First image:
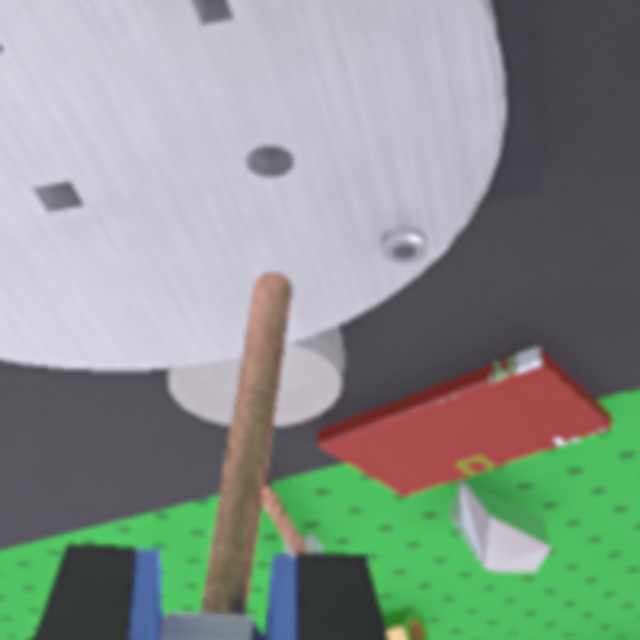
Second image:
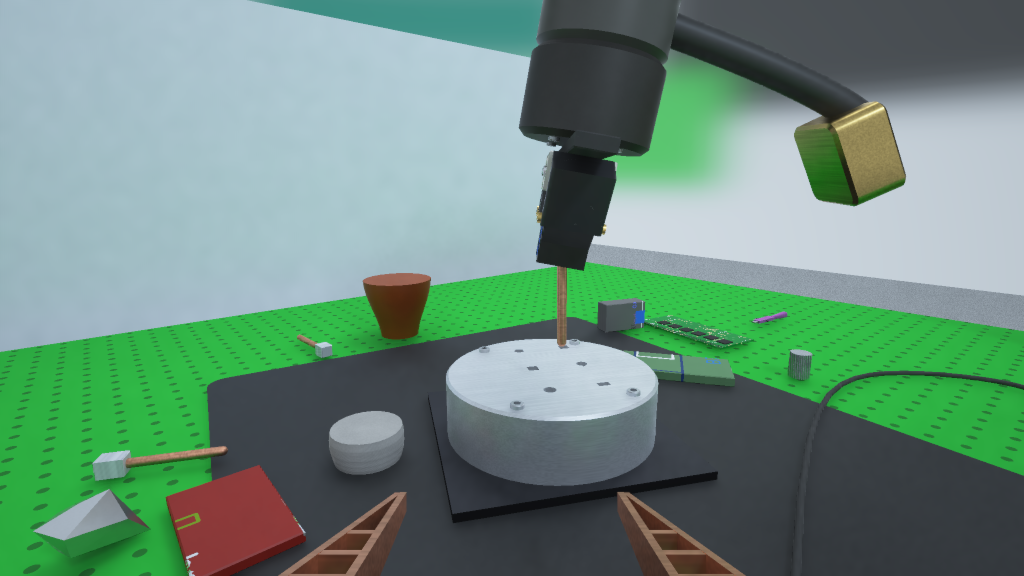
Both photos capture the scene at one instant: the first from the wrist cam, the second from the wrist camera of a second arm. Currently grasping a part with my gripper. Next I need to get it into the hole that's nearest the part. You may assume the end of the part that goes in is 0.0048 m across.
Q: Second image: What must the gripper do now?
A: Tilt the part's rear end 6.6° toward the viewer, pivoting on its tip. Move the part 5.5 mm to the left. Then guide it straight in.
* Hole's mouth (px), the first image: (270, 161)
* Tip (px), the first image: (275, 275)
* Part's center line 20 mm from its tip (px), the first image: (253, 418)
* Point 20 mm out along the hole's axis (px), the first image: (269, 280)
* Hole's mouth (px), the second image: (549, 389)
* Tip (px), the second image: (561, 346)
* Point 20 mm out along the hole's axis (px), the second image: (550, 352)
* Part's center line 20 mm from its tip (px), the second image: (561, 306)
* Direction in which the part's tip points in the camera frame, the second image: [0.00, 1.00, 0.09]
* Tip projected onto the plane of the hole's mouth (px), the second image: (560, 390)
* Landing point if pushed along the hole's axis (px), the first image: (275, 134)
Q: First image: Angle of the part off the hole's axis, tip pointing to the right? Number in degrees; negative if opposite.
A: 6.6
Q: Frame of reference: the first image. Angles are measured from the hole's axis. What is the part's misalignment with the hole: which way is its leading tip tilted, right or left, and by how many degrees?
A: Right, 6.6 degrees
